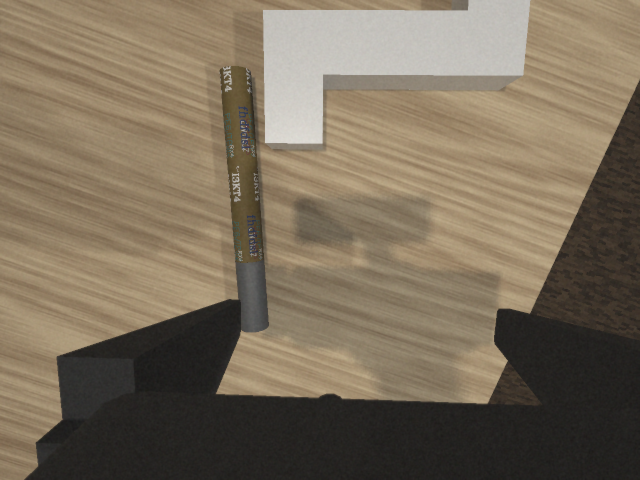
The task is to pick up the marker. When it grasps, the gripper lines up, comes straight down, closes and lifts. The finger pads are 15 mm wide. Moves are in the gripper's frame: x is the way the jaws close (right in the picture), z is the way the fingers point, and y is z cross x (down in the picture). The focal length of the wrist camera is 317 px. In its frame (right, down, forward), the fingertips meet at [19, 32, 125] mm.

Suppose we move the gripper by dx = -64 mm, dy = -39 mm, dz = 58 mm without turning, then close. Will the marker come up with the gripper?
Yes.

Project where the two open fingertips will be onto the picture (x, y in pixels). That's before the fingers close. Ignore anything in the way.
[154, 206] and [332, 212]
